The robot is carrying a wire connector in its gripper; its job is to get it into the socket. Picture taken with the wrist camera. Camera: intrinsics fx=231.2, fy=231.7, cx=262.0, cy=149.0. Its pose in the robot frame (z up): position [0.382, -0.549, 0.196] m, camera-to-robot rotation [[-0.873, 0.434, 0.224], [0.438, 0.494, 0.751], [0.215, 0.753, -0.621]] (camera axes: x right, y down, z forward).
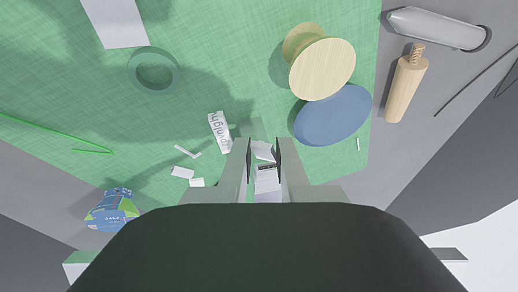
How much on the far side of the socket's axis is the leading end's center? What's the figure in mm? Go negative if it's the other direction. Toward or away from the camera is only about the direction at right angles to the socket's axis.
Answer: 1.4

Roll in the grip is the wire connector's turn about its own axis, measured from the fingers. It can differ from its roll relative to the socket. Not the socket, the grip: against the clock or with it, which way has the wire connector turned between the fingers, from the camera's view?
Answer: with

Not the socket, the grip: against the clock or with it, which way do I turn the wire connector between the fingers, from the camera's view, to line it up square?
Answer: against

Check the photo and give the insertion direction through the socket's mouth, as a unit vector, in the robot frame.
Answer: [0.46, 0.89, 0.00]

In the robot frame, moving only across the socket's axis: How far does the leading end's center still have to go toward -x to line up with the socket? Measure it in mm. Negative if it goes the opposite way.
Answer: 0.8

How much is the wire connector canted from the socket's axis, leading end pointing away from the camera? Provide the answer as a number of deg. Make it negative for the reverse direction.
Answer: 8.2

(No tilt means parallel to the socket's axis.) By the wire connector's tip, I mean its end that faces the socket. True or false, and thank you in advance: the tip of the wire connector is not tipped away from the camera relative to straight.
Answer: False

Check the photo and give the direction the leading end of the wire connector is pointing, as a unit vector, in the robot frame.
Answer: [0.15, 0.99, -0.05]

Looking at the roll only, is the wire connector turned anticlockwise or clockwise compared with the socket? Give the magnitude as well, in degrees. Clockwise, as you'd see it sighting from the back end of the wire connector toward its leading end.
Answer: clockwise, 35.8°

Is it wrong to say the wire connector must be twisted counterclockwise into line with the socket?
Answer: No
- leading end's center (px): x=267, y=158
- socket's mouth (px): x=268, y=165
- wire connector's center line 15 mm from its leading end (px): x=262, y=148
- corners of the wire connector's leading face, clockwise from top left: x=259, y=153, x=278, y=157, x=276, y=162, x=256, y=158
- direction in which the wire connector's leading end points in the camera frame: [0.29, 0.52, 0.81]
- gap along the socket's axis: 8.2 mm
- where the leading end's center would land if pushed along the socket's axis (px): x=267, y=164
